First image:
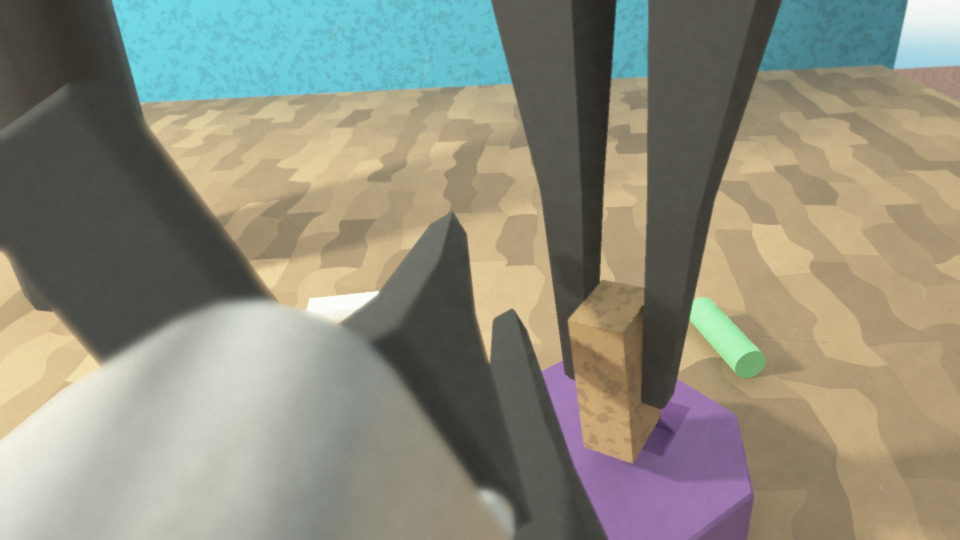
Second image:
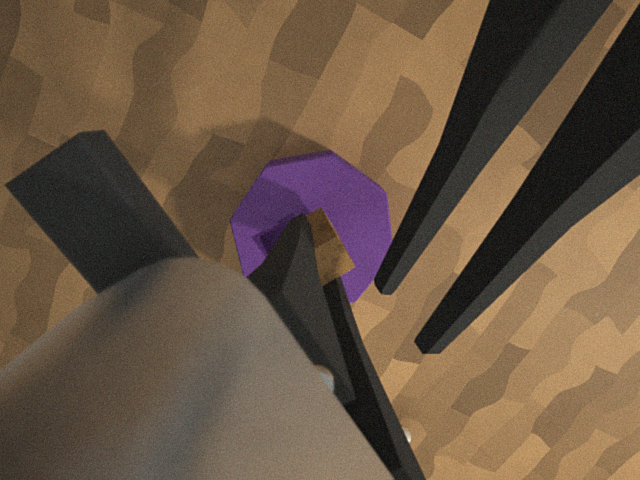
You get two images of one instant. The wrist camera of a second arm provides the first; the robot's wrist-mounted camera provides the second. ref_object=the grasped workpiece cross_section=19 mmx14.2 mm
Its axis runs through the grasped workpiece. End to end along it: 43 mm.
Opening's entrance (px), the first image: [645, 420]
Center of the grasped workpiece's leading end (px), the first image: [622, 431]
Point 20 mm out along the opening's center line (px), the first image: [649, 366]
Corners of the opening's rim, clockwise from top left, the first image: [630, 389], [690, 407], [662, 457], [599, 434]
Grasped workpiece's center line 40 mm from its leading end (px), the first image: [612, 313]
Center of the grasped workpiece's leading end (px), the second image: [311, 229]
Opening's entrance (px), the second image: [282, 240]
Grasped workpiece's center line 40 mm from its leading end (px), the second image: [322, 262]
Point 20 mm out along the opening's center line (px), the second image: [278, 255]
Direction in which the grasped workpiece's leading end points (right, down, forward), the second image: [-0.11, -0.32, 0.94]
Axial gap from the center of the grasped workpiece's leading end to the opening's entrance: 8.1 mm
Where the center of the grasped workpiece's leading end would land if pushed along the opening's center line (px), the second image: [311, 224]
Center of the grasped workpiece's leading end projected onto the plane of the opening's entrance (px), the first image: [621, 453]
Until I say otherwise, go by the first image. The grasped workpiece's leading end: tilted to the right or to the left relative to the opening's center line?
Right
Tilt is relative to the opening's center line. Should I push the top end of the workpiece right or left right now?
Right
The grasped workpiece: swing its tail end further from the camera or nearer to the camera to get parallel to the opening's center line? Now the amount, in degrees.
Further, 4 deg
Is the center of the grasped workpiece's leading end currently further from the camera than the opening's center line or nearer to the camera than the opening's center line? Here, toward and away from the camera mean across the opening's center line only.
Nearer
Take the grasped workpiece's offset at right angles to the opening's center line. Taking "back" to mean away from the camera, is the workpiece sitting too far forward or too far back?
too far forward
